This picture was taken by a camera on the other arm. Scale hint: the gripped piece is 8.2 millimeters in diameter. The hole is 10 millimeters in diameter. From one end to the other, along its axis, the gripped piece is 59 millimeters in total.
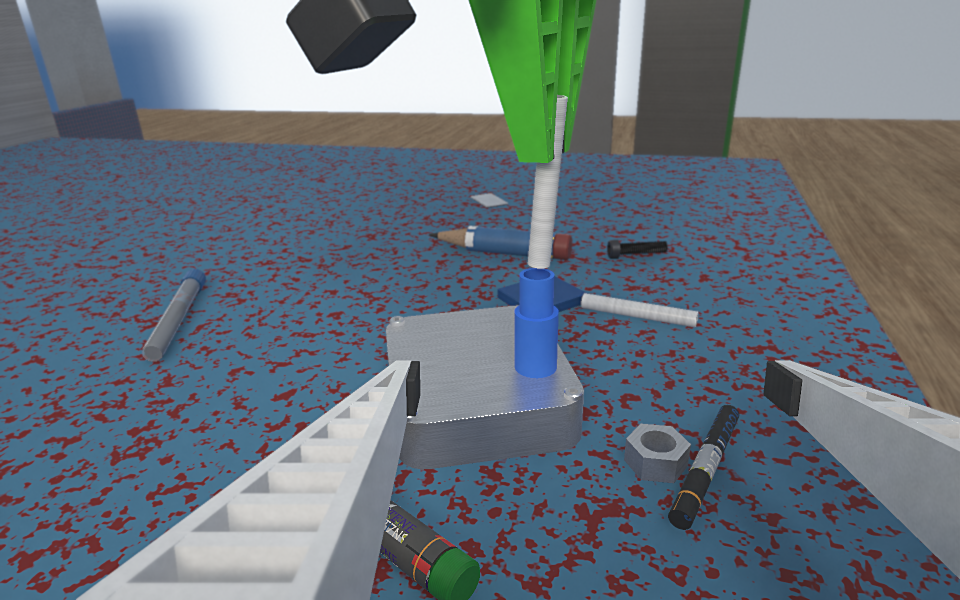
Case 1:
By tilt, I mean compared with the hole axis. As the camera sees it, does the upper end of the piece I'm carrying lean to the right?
Yes
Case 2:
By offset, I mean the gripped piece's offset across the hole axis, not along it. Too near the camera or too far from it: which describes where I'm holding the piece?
Too near the camera.
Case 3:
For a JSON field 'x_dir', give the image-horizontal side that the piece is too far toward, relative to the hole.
right
